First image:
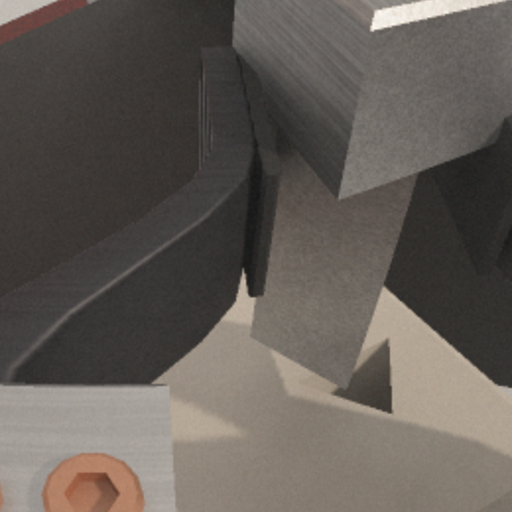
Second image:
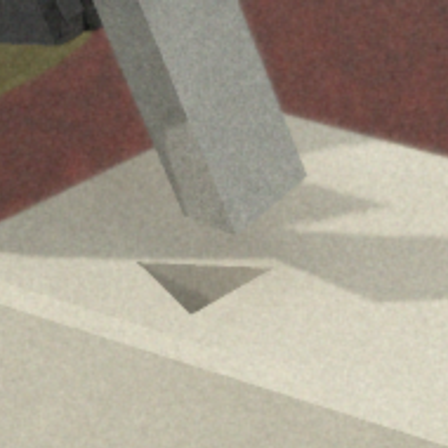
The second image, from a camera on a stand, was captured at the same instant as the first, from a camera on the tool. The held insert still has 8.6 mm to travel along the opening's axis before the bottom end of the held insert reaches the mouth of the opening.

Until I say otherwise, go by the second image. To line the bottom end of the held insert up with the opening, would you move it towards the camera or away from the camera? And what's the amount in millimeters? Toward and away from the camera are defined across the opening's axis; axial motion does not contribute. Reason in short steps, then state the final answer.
The second image: tip at [242, 208], opening at [200, 281]
The first image: tip at [313, 341], opening at [359, 377]
Let g be the gap along the axis, d the offset away from the second image's camera, and s the offset to the right in the second image
s ≈ 5.4 mm
In the second image it looks 8.8 mm out along the axis: 0.91 g + 0.42 d = 8.8
In the first image it looks 6.4 mm out along the axis: 0.7 g - 0.63 d + 0.34 s = 6.4
Solving: g = 8.6 mm, d = 2.3 mm
So: towards, 2.3 mm
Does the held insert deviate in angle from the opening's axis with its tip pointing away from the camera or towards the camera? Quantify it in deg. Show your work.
If it were straight, the held insert would be seen about 67° from end-on
It's seen about 73° from end-on
Its top leans 73 - 67 = 6° away from the camera, so its tip points towards the camera
So: towards, 6°
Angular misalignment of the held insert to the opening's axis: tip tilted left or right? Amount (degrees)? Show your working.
Tip at [242, 208]
20 mm back along its center line: [180, 58]
If it were straight, that would be at [238, 53]
The difference has a component of 58.5 px left
At about 8.48 px/mm, that's 58.5 / 8.48 = 6.9 mm
Its top leans asin(6.9 / 20) = 20° that way, so its tip points right
So: right, 20°
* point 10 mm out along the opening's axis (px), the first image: [352, 330]
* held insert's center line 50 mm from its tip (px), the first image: [378, 57]
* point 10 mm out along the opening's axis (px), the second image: [197, 206]
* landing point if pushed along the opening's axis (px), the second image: [244, 273]
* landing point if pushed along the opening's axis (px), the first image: [321, 380]
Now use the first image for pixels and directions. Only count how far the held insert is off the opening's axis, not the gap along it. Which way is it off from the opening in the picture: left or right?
Left
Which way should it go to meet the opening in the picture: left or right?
Right
